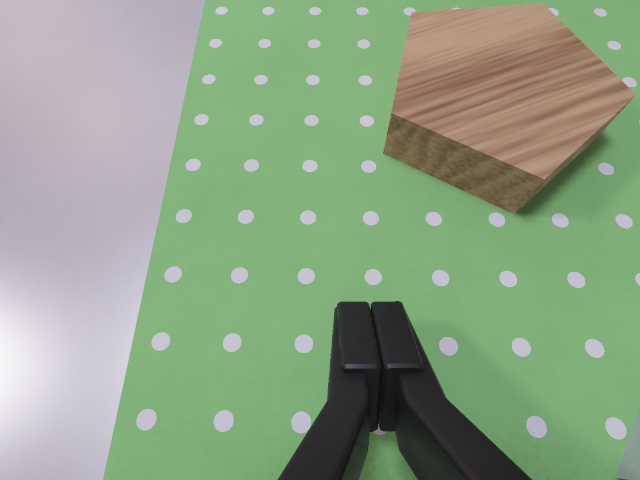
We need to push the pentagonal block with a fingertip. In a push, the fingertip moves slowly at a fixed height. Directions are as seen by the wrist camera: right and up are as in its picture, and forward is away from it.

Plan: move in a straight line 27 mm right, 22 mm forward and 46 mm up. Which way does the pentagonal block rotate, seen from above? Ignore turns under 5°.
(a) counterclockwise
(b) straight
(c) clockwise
b

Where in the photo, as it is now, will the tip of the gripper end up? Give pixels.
(459, 142)
